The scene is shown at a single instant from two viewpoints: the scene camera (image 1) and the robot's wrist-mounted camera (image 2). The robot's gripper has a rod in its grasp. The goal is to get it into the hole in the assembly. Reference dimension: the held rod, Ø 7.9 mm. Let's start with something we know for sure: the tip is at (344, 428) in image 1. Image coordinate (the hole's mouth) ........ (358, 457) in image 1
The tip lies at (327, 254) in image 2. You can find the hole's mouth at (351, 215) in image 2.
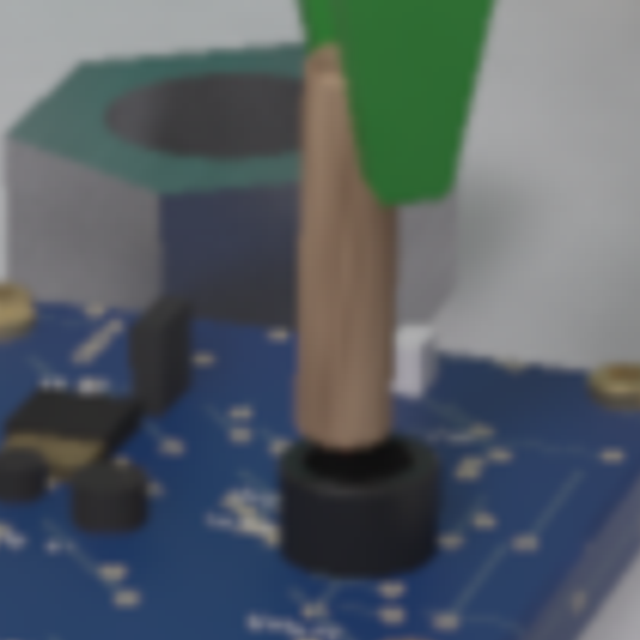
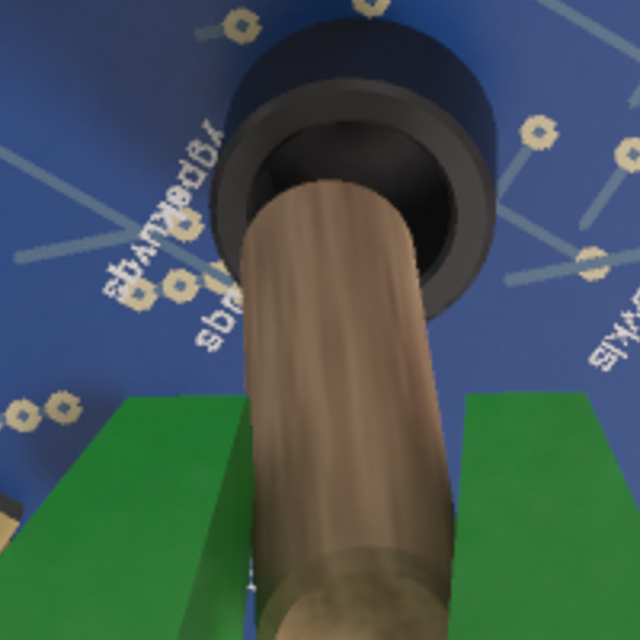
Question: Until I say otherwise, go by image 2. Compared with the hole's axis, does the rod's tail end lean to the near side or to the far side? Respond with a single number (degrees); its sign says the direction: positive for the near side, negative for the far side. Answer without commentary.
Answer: 1
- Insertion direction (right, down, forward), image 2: [0.01, -0.34, 0.94]
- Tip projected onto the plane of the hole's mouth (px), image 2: (330, 233)

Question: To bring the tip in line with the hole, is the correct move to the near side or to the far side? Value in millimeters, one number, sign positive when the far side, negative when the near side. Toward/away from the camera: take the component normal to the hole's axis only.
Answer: -1.1

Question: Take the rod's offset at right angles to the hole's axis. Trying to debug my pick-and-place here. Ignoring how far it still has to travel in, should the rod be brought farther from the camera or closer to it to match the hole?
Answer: Closer

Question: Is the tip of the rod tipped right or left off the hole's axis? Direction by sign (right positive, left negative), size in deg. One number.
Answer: -6
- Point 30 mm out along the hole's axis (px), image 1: (358, 115)
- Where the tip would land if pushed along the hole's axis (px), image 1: (344, 453)
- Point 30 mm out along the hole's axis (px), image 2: (308, 548)
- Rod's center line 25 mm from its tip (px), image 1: (351, 157)
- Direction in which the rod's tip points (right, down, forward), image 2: [-0.09, -0.34, 0.94]

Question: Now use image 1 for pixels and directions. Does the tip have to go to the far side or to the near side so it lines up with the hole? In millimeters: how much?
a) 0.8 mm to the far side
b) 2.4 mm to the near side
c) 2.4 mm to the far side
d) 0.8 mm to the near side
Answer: d

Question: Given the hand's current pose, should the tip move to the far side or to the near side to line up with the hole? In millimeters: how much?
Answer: Near side, 0.8 mm
